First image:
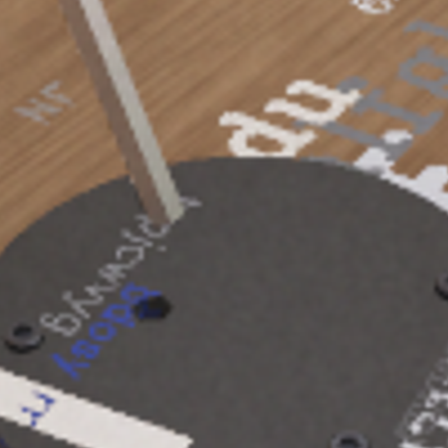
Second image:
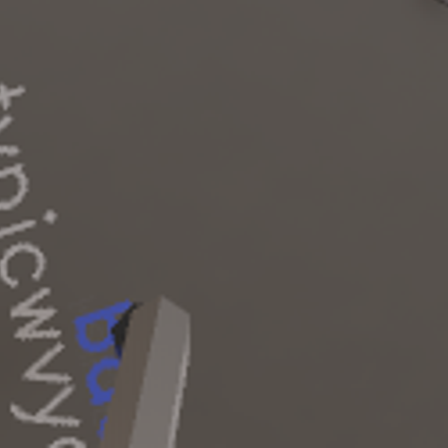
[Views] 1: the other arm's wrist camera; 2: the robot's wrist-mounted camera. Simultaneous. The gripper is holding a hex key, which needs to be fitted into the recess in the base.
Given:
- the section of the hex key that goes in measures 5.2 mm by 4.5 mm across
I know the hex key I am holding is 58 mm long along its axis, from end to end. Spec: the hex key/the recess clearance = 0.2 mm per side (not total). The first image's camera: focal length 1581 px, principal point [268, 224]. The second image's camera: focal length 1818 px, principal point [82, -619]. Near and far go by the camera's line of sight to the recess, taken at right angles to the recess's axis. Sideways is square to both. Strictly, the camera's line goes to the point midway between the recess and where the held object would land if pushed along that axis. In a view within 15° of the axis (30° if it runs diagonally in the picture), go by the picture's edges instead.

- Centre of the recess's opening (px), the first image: [152, 308]
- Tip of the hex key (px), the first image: [167, 219]
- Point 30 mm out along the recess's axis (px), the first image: [137, 115]
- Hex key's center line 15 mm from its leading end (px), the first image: [125, 115]
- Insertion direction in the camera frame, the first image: [0.01, 0.79, 0.61]
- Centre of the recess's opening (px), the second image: [141, 335]
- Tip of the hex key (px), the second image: [161, 327]
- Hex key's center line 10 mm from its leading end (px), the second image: [147, 395]
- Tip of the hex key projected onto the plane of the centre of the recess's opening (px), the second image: [125, 271]
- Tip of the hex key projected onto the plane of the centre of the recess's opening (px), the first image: [171, 284]

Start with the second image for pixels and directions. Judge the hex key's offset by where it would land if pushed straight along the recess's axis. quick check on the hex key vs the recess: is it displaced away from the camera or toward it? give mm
toward the camera, 5 mm

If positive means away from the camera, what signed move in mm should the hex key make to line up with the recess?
+5 mm

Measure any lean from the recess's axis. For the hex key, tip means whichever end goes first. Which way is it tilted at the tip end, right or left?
right

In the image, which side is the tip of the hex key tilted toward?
Right

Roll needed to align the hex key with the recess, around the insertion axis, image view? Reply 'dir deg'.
ccw 14

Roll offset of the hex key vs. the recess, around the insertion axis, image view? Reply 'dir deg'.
cw 14

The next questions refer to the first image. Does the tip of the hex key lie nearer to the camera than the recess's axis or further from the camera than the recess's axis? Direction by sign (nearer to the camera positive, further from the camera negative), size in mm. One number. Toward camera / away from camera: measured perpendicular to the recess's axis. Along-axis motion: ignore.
-5

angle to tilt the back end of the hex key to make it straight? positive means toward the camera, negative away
+14°

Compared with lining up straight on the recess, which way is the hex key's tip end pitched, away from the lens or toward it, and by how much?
Toward the lens, 14°
